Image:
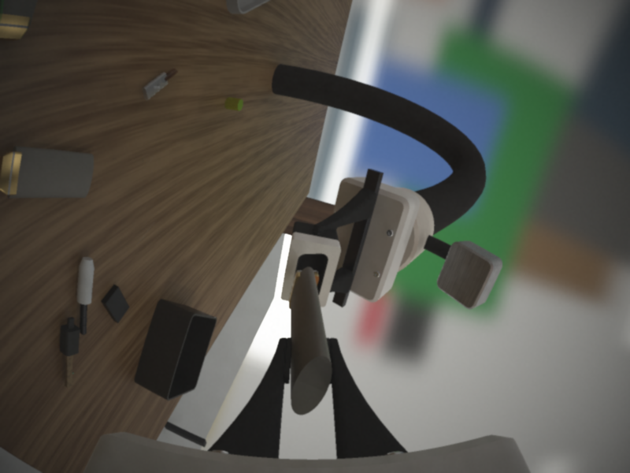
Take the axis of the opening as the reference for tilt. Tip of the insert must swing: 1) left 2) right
2
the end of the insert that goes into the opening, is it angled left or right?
left
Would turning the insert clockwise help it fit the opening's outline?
No.
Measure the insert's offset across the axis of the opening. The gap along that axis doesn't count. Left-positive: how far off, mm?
3.9 mm
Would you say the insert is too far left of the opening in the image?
Yes
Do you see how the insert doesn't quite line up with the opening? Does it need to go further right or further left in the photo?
It needs to go further right.
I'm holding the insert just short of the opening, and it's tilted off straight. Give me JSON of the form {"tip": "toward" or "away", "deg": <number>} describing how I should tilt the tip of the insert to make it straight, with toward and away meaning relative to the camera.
{"tip": "toward", "deg": 2}
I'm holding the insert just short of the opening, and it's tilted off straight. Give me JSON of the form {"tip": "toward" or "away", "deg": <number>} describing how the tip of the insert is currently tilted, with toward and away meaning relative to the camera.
{"tip": "away", "deg": 2}
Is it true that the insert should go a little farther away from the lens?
No
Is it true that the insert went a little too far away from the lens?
Yes
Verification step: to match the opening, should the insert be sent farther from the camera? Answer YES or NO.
NO
